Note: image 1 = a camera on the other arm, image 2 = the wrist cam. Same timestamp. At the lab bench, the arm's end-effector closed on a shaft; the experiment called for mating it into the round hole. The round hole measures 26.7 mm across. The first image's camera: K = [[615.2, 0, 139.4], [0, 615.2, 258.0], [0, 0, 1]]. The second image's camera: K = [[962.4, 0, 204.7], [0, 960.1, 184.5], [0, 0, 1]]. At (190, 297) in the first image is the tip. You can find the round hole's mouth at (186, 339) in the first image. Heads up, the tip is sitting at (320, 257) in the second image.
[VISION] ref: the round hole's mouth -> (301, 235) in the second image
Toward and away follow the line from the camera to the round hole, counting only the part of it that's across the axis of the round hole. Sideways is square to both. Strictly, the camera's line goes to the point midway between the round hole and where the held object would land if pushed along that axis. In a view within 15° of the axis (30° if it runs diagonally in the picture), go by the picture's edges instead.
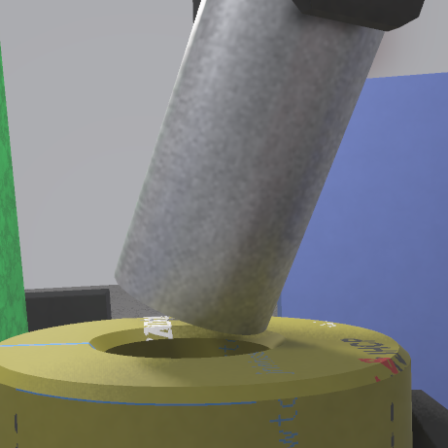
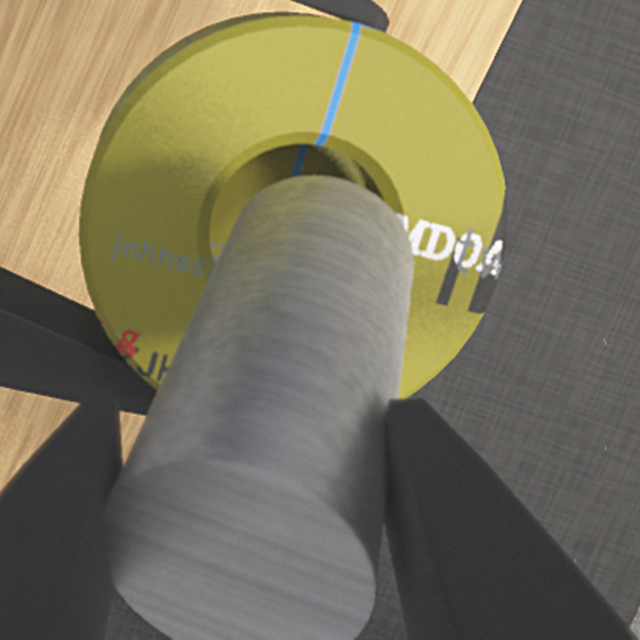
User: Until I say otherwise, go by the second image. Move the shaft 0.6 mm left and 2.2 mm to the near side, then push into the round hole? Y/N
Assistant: No. Swing the shaft's rear end 23° right and 4° to the near side, pivoting on its tip. Then make that move, and guide it straight in.
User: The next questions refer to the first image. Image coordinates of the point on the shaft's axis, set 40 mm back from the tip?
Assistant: (280, 45)
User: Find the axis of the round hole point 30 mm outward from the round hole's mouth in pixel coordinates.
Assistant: (180, 147)
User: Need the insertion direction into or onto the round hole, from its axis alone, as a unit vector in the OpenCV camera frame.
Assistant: [0.03, 1.00, 0.03]
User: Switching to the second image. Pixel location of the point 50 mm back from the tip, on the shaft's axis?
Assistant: (243, 527)
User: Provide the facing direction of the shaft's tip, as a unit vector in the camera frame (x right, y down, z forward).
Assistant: [0.25, -0.45, 0.86]
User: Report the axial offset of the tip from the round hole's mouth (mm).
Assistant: 6.4 mm
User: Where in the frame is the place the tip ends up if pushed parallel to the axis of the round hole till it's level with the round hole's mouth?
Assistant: (312, 245)
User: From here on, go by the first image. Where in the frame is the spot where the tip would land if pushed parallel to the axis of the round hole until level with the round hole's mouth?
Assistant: (191, 336)
